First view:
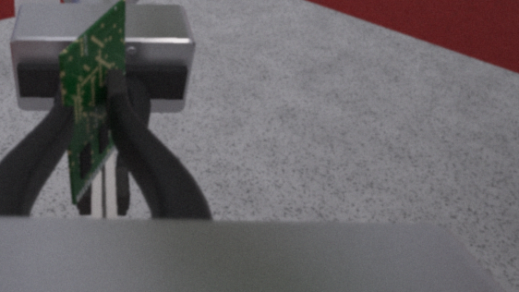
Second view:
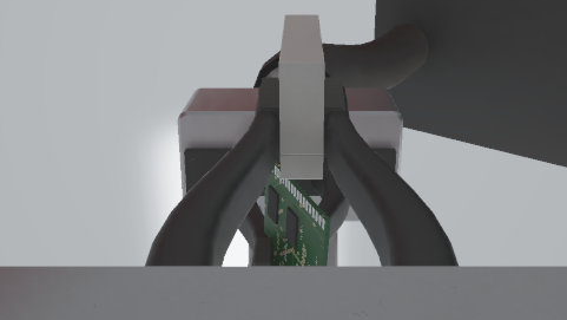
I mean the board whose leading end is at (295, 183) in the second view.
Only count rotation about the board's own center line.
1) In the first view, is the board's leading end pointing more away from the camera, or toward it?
Away
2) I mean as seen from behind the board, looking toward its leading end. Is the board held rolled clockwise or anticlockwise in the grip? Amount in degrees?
Clockwise, 29°
